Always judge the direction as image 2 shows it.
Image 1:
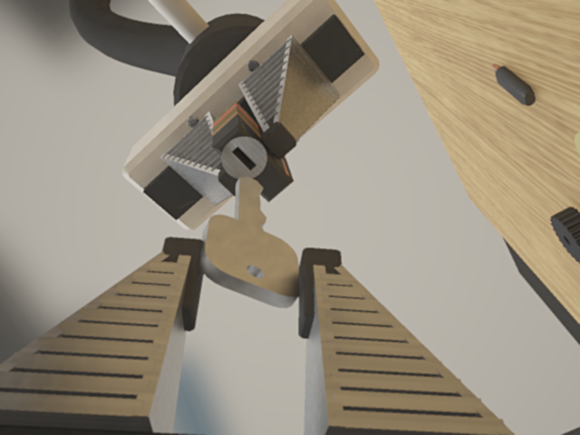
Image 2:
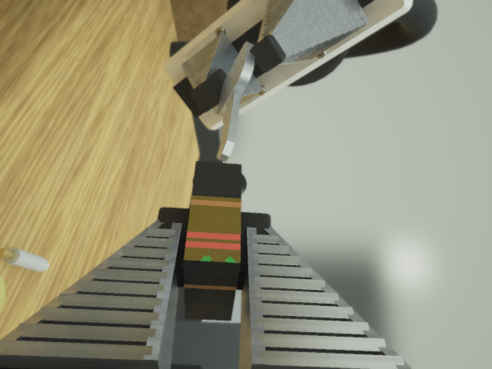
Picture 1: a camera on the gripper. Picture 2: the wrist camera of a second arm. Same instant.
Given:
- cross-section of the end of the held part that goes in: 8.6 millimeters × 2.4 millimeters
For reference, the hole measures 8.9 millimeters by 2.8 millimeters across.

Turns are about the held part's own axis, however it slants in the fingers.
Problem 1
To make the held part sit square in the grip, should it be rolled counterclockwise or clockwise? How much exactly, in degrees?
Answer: Clockwise, 23.1 deg
